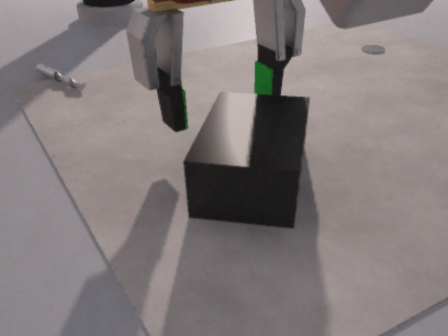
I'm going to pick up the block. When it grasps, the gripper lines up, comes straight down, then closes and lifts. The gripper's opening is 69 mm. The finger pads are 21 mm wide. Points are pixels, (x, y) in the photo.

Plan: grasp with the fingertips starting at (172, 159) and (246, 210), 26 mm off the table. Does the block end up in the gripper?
No.
